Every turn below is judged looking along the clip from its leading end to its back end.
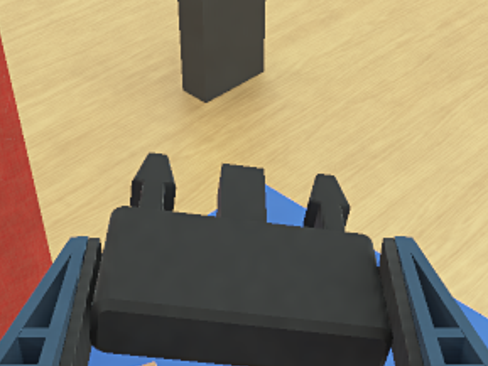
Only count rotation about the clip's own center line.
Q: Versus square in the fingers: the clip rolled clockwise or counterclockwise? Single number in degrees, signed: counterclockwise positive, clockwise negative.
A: 8
